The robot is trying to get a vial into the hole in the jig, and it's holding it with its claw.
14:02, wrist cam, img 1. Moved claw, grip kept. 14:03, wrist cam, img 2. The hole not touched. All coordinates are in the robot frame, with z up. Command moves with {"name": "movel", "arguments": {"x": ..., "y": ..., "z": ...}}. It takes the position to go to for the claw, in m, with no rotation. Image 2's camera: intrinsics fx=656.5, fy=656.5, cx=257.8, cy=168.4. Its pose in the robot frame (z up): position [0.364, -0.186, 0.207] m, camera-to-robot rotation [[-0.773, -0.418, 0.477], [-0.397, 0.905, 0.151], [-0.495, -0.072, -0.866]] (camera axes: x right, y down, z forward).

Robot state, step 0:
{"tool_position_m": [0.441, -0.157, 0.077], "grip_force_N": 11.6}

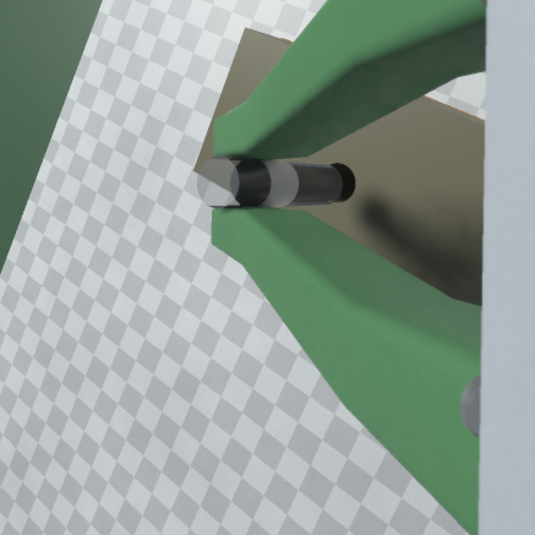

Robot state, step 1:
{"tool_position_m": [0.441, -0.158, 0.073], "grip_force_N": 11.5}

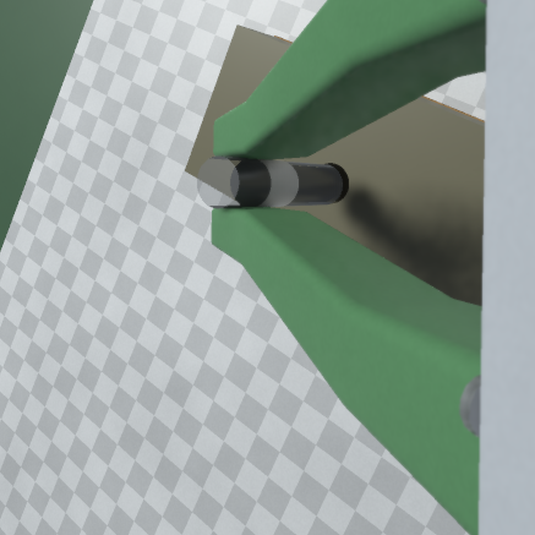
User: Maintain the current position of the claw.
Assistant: {"name": "movel", "arguments": {"x": 0.441, "y": -0.158, "z": 0.073}}
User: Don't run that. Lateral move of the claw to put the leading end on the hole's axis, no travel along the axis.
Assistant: {"name": "movel", "arguments": {"x": 0.444, "y": -0.157, "z": 0.073}}
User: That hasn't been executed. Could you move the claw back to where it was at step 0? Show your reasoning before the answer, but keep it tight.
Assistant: Now at [0.441, -0.158, 0.073]
Move by [0.000, 0.001, 0.004]
x: 0.441 + 0.000 = 0.441
y: -0.158 + 0.001 = -0.157
z: 0.073 + 0.004 = 0.077
So: {"name": "movel", "arguments": {"x": 0.441, "y": -0.157, "z": 0.077}}
